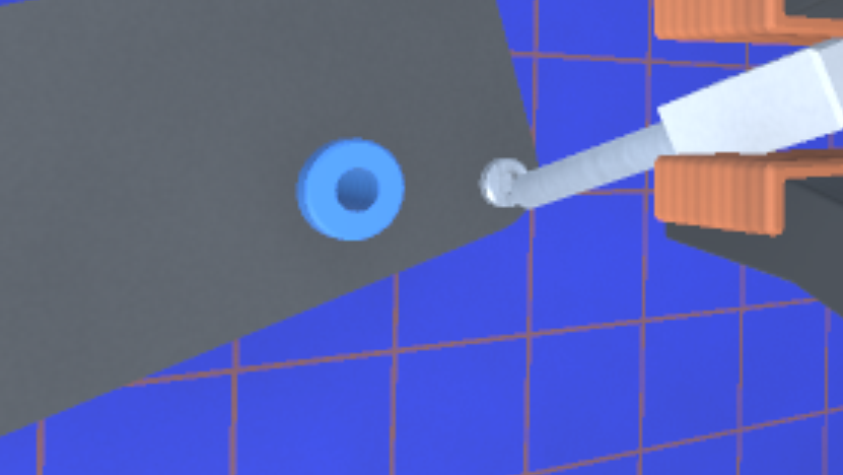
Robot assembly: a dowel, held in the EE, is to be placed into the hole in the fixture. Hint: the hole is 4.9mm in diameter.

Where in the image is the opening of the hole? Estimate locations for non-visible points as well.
[357, 189]
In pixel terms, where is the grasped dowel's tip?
[517, 194]
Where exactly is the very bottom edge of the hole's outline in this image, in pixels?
[353, 212]
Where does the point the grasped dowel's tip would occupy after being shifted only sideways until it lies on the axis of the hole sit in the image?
[369, 191]
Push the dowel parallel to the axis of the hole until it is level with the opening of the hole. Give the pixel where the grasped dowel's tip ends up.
[503, 193]
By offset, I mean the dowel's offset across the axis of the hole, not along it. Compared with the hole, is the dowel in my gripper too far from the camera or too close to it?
It's too far from the camera.
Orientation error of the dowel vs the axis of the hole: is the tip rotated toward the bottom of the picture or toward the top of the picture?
Down
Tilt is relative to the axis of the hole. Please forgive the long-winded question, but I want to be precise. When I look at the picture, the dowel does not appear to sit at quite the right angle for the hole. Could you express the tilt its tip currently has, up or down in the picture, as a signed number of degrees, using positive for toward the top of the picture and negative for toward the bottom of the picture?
-14°
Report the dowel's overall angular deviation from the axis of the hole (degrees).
14°
